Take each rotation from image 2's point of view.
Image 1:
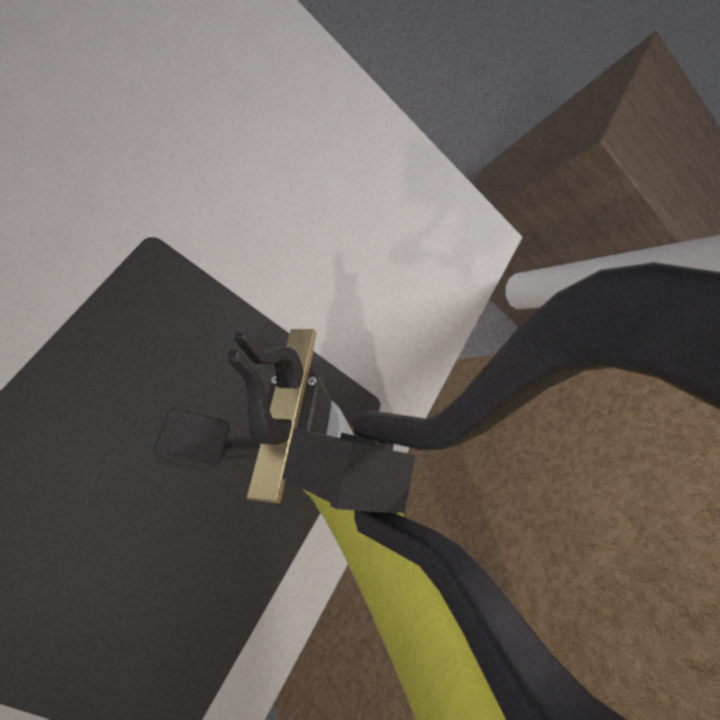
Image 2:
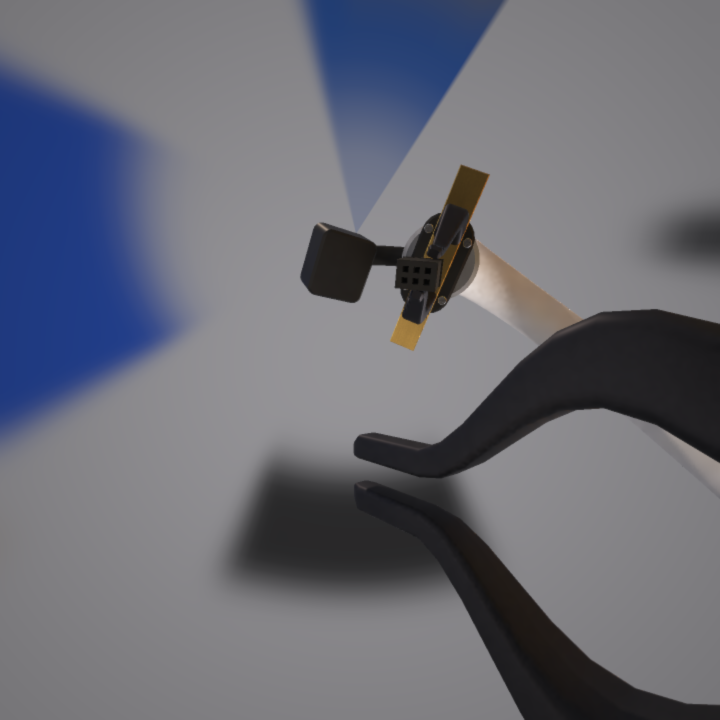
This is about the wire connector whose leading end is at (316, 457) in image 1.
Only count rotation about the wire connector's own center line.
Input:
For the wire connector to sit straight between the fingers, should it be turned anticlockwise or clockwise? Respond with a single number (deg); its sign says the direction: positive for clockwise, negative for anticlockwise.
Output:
16
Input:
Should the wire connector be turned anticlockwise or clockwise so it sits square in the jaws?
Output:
Clockwise
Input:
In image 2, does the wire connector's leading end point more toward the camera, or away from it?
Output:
Toward
